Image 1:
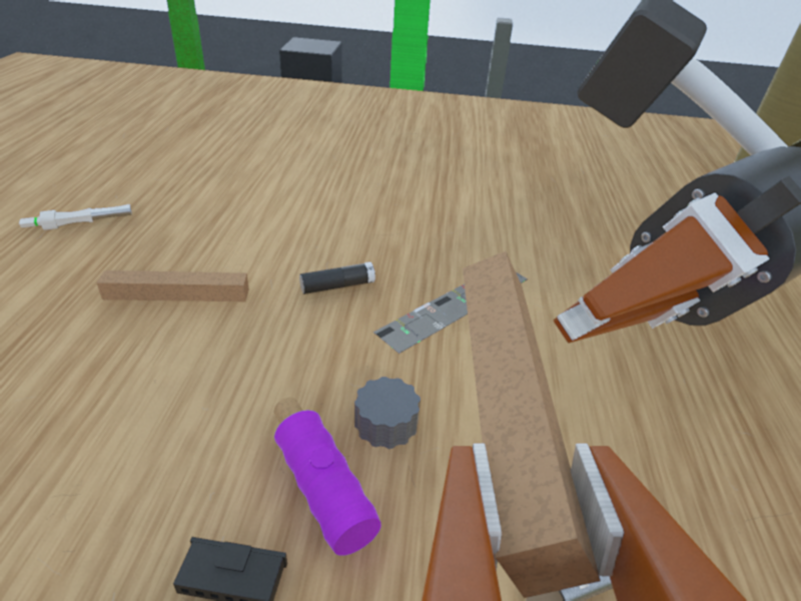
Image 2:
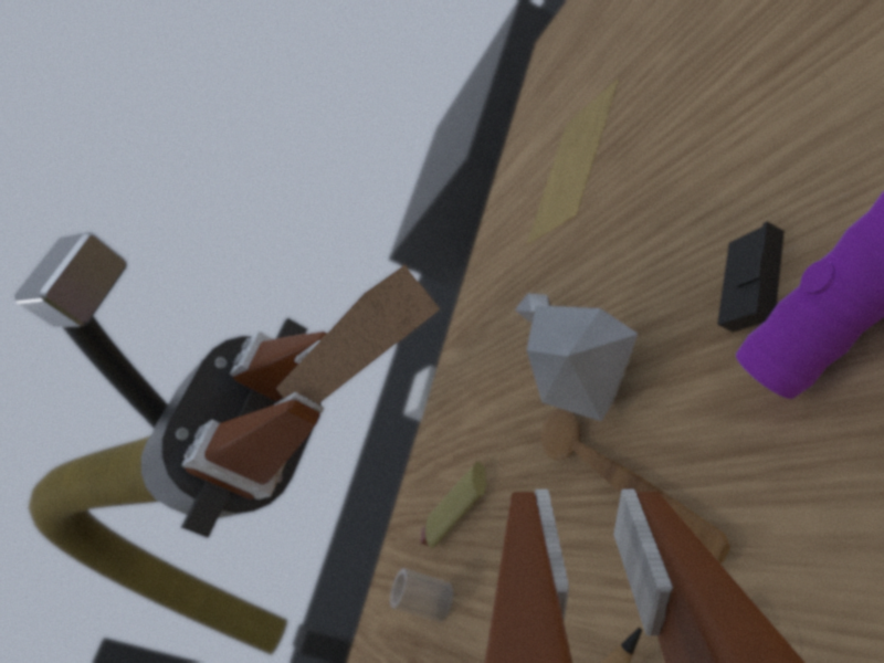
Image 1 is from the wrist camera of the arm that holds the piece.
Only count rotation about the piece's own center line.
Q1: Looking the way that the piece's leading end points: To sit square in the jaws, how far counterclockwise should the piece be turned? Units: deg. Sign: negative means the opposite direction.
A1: -27
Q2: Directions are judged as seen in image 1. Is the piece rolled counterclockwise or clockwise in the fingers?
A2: Counterclockwise
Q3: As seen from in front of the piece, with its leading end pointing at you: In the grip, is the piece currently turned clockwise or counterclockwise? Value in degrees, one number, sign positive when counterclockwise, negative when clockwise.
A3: -27
